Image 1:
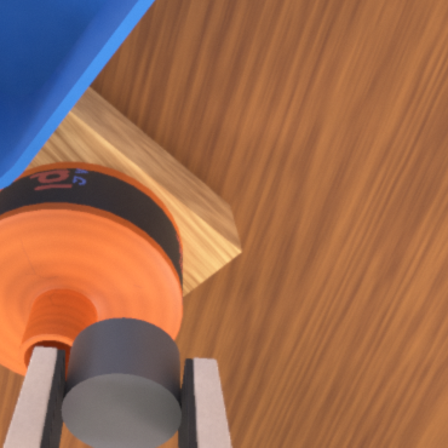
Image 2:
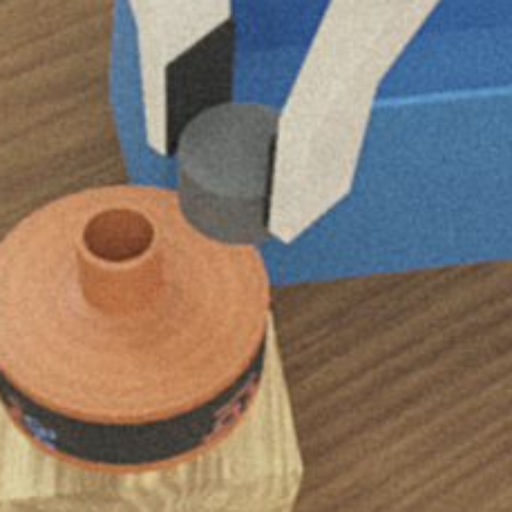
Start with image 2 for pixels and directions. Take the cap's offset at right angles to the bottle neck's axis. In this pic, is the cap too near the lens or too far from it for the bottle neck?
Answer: Too near
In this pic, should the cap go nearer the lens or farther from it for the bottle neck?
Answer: Farther
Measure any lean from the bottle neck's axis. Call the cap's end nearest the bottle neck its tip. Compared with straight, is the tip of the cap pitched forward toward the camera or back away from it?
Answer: The tip is pitched back away from the camera.
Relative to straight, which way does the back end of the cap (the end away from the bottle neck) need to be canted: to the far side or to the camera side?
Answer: Far side
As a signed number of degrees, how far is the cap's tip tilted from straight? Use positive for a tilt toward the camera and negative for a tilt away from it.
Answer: -2°
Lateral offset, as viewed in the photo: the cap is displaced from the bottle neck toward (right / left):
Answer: Right
